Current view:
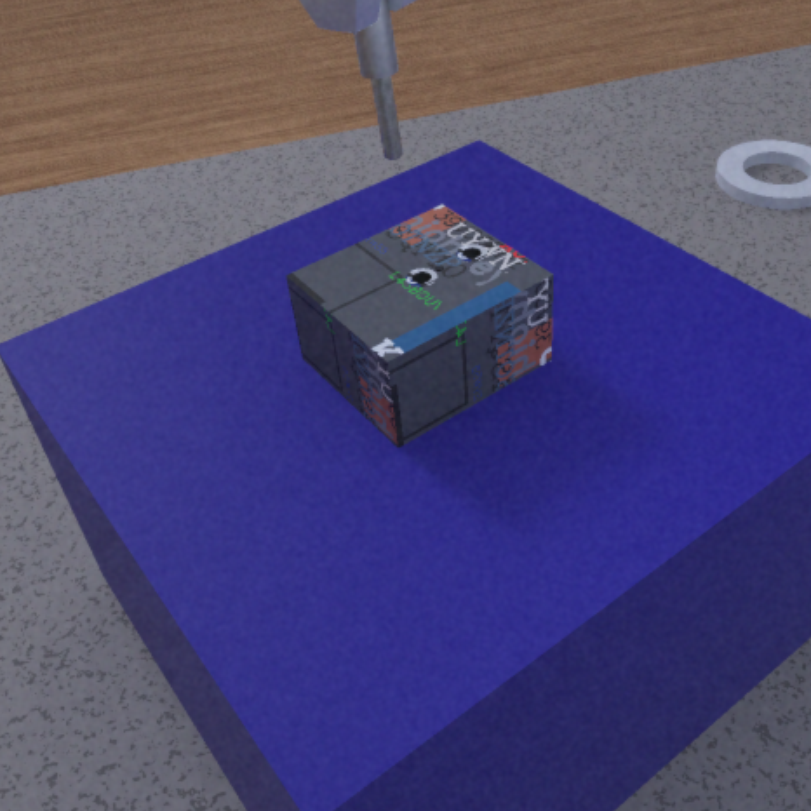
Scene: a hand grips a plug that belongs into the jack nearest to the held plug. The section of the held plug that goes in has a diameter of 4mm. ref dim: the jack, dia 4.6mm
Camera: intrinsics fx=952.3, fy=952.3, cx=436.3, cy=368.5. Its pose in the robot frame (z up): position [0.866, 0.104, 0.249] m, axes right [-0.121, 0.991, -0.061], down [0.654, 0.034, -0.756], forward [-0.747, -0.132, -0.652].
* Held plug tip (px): (393, 157)
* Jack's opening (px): (421, 277)
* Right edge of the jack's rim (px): (431, 276)
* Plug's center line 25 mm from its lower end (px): (373, 35)
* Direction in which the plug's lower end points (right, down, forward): [0.12, 0.78, 0.61]
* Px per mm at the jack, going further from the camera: 2.5
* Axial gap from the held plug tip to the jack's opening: 31.4 mm
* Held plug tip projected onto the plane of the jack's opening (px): (406, 282)
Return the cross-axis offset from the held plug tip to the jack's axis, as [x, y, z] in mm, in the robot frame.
[-1.8, 3.2, 0.0]
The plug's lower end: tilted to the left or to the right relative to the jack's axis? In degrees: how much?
Right, 3°
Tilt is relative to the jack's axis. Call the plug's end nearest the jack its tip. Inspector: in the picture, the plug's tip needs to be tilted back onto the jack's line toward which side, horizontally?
Left
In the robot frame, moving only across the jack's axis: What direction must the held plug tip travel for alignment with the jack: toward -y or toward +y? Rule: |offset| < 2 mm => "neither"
+y
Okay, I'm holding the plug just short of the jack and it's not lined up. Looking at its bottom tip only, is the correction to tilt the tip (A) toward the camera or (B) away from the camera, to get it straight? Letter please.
B
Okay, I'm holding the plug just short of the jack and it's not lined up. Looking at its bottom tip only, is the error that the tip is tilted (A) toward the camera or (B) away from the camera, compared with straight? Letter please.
A
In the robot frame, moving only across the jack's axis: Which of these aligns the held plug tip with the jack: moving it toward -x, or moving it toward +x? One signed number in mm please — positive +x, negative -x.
-1.8
